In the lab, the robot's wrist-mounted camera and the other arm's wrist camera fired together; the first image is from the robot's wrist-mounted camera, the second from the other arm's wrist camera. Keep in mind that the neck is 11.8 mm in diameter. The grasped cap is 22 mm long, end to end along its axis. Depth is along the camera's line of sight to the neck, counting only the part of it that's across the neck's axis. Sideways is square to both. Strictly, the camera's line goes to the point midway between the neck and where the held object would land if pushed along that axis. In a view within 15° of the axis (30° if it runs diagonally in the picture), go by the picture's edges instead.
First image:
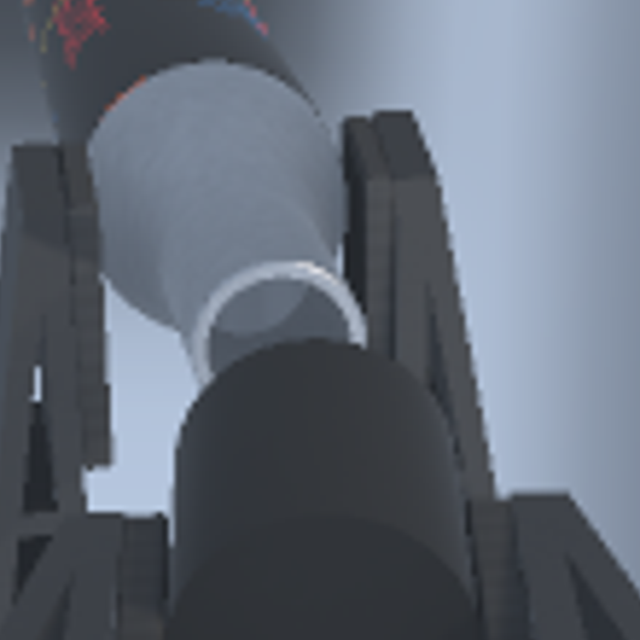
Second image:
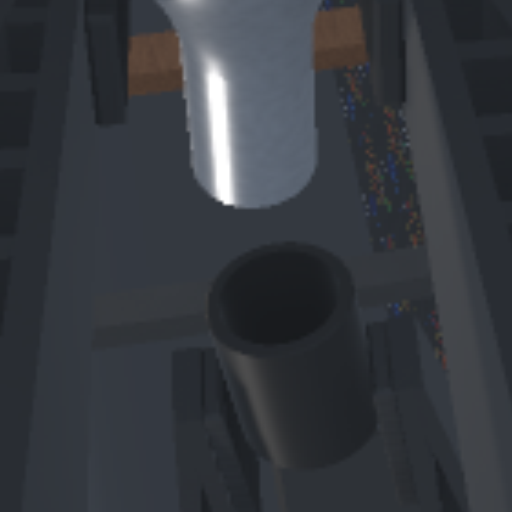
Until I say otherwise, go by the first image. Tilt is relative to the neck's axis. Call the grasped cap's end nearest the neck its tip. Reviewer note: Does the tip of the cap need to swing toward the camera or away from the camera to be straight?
The tip needs to swing 2.2° away from the camera.
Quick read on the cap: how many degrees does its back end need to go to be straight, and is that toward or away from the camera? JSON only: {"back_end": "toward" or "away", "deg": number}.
{"back_end": "toward", "deg": 2.2}
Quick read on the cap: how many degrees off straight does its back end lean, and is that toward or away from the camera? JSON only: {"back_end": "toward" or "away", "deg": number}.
{"back_end": "away", "deg": 2.2}
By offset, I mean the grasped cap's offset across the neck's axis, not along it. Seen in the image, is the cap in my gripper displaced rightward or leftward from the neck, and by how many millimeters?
Leftward, 0.9 mm
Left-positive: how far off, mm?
0.9 mm
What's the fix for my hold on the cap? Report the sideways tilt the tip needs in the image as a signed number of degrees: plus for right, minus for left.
-9.1°
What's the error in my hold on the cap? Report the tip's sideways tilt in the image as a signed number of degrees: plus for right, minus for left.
9.1°
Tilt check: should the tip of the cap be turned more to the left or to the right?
left
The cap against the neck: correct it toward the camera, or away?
away
